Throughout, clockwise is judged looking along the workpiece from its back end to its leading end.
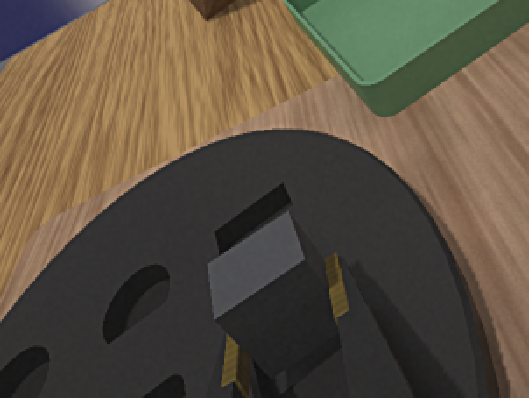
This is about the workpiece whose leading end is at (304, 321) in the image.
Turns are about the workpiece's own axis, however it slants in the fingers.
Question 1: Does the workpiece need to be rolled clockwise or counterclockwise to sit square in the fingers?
Clockwise
